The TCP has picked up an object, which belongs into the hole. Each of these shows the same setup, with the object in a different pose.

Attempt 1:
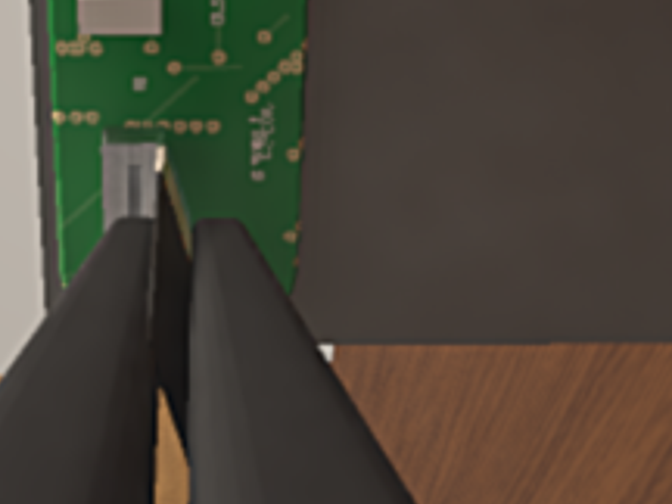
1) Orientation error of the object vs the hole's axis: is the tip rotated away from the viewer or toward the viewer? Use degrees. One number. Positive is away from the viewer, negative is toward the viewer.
2
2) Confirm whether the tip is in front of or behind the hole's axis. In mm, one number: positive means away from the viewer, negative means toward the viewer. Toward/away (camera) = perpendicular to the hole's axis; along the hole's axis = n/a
-6
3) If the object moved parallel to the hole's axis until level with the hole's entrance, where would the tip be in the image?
(181, 194)

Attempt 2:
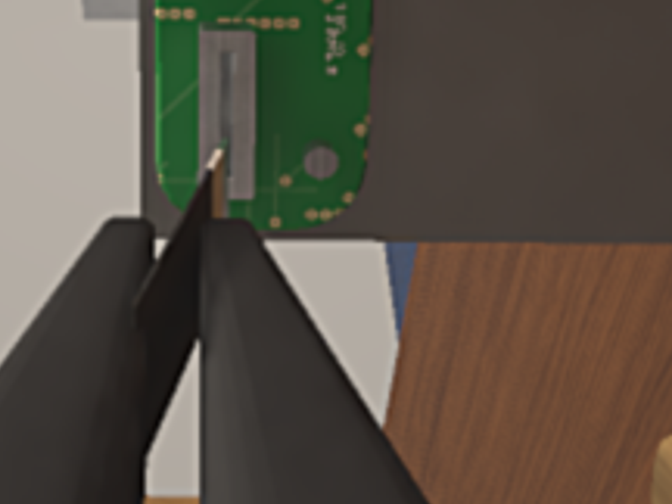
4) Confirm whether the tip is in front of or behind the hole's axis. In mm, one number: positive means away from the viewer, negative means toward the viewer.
2
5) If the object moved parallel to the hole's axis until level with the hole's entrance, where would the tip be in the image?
(221, 126)
